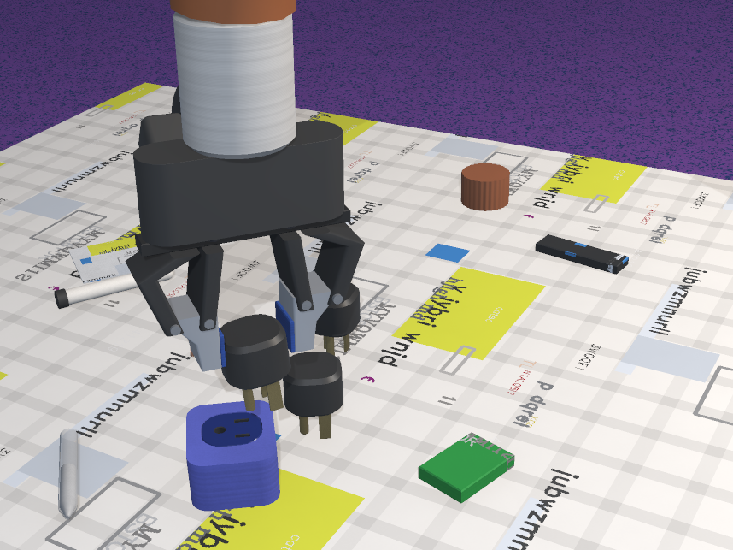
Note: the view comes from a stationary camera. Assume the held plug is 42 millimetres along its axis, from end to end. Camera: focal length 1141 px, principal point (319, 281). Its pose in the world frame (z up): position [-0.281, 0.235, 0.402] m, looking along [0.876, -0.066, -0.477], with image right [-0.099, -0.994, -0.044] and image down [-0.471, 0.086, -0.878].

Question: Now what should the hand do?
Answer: Tilt the held plug's top 4 deg right, pivoting on its tip. Roll it 15 deg clockwise, as seen from its top. Move the held plug 15.9 mm left and 19.3 mm away from the camera. Then slide it straight in.

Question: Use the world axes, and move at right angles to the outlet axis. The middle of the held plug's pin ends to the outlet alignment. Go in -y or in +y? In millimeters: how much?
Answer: +y, 16.1 mm

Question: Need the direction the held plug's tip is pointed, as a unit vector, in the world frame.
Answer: [0.00, -0.07, -1.00]

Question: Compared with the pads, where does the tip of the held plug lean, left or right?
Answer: Right

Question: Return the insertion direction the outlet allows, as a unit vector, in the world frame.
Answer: [0.00, 0.00, -1.00]
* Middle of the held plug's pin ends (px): (262, 405)
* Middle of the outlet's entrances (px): (231, 428)
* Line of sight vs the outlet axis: 55 deg
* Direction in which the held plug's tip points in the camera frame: [0.12, 0.87, 0.48]
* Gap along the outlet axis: 25.3 mm
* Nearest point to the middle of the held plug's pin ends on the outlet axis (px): (227, 386)
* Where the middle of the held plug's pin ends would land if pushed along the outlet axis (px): (266, 448)
